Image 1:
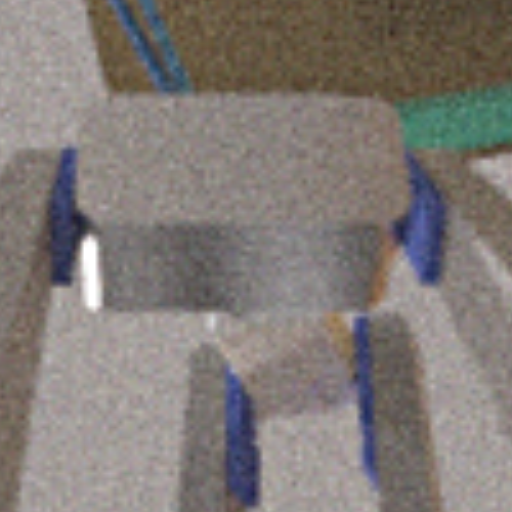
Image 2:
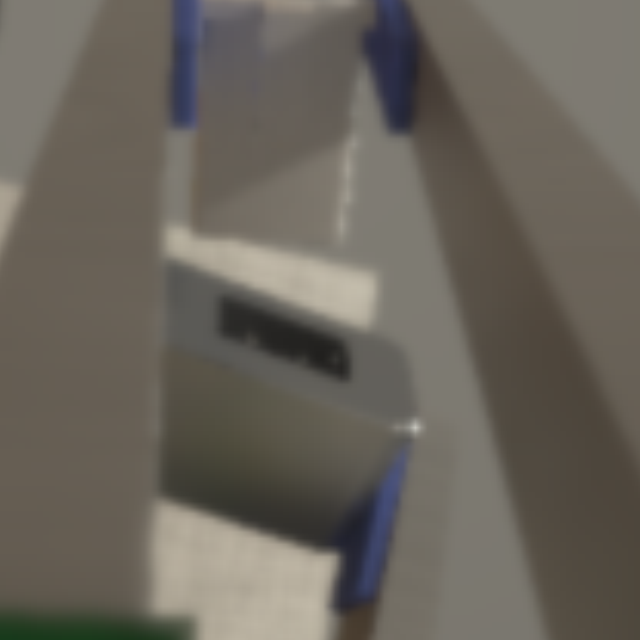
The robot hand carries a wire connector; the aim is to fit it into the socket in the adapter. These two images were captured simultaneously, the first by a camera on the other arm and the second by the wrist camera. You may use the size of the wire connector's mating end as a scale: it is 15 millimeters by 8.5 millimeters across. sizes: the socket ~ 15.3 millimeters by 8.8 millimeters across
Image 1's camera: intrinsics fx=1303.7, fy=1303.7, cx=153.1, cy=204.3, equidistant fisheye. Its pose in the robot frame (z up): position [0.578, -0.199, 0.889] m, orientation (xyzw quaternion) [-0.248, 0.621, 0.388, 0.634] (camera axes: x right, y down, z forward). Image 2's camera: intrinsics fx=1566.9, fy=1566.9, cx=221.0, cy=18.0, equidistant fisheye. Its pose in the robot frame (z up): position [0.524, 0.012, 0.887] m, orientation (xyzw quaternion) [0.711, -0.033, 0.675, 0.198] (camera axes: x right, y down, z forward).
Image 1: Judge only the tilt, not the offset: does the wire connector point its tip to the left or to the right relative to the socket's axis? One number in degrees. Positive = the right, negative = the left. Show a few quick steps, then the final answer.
Tip at [266, 299]
20 mm back along its center line: [303, 369]
If it were straight, that would be at [255, 375]
The difference has a component of 46.4 px to the right
At about 7.08 px/mm, that's 46.4 / 7.08 = 6.6 mm
Its rear end leans asin(6.6 / 20) = 19° that way, so its tip points to the left
So: -19
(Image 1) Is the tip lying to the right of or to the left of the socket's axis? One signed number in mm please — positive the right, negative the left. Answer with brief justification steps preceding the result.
Tip at [266, 299], socket at [212, 247]
Gap along the axis ≈ 11.5 mm
Pushed straight in, it lands at [272, 248]
Its miss has a component of 60.7 px to the right
Scale that way ≈ 8.26 px/mm
Offset = 60.7 / 8.26 = 7.3 mm
So: 7.3
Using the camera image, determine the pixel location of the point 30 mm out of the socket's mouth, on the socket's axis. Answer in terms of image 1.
[204, 369]
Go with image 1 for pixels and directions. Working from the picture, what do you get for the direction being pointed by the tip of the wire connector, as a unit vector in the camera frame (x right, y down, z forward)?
[-0.33, -0.55, -0.77]
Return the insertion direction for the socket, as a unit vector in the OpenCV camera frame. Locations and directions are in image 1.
[0.00, -0.60, -0.80]
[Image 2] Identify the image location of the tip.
[264, 225]
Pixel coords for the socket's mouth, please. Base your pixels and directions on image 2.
[284, 337]
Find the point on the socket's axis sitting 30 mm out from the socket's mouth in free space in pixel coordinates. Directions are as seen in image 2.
[410, 96]
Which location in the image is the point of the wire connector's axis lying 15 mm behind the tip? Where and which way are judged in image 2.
[276, 86]
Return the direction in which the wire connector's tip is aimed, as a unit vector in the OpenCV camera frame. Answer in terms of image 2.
[-0.07, 0.94, 0.32]
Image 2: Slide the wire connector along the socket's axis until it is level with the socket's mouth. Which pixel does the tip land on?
[219, 314]
